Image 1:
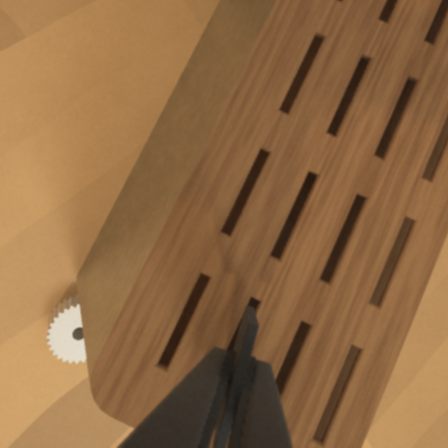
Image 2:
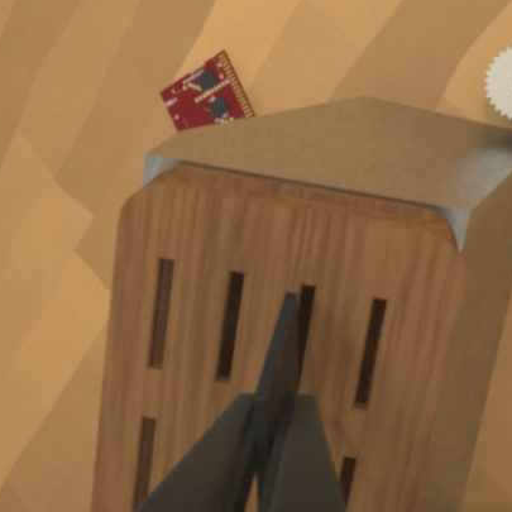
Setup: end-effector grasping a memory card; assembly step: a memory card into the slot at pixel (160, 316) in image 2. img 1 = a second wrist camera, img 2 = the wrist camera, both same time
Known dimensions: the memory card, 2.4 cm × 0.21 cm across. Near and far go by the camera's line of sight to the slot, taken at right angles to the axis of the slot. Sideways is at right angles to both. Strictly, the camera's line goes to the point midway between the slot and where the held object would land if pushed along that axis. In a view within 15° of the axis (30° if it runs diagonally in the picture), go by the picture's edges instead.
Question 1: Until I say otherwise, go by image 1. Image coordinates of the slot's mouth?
[337, 393]
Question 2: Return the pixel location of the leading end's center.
[236, 355]
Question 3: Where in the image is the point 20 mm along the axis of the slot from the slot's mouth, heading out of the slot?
[353, 423]
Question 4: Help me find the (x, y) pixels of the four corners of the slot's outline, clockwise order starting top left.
[352, 344], [362, 349], [322, 444], [312, 439]
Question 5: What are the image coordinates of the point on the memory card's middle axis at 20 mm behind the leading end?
[235, 374]
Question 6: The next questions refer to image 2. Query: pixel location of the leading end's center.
[292, 348]
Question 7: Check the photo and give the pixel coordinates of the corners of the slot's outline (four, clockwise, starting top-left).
[160, 259], [174, 261], [161, 371], [148, 369]
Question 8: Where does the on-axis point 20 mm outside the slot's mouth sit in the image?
[122, 371]
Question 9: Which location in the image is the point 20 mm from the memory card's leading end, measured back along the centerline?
[275, 416]
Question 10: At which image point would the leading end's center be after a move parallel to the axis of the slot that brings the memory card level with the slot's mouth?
[295, 336]
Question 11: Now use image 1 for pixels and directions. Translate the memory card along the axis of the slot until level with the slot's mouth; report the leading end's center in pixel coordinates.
[236, 351]
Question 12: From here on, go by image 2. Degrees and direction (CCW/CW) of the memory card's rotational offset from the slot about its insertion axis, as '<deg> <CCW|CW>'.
9.1 CCW
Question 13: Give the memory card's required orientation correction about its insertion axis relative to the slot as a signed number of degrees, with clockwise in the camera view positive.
9.1°
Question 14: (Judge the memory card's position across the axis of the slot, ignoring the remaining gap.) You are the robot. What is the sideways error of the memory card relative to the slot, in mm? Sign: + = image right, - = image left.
+26 mm
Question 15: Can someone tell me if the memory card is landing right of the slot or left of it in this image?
It's landing right of it.
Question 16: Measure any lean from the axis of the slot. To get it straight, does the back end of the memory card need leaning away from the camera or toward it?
Toward the camera
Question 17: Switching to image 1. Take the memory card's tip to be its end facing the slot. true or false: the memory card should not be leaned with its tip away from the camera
true
